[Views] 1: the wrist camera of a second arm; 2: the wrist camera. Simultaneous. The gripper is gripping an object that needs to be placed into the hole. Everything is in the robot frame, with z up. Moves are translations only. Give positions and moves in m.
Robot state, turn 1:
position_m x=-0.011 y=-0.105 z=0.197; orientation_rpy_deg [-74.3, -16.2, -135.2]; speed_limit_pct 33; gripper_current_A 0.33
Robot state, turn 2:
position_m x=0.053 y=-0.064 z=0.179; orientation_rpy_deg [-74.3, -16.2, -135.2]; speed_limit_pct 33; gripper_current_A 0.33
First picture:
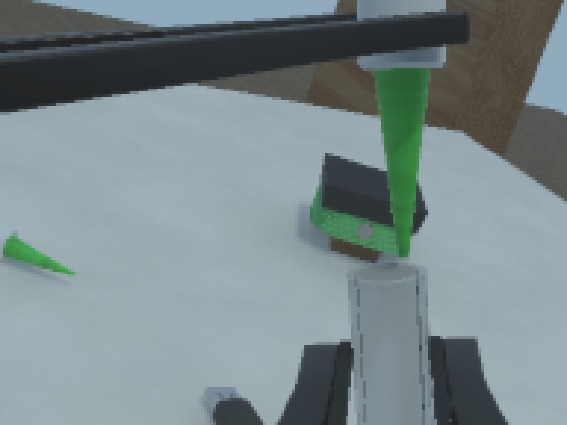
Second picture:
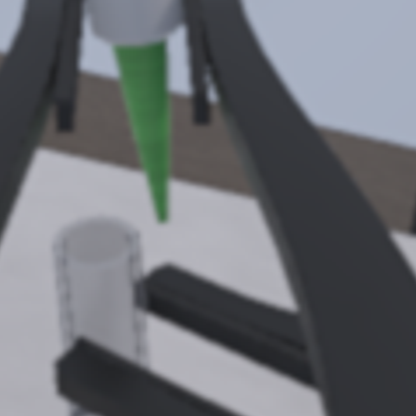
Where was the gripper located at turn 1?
x=-0.011 y=-0.105 z=0.197
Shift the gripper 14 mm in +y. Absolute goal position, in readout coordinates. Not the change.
x=0.053 y=-0.050 z=0.179
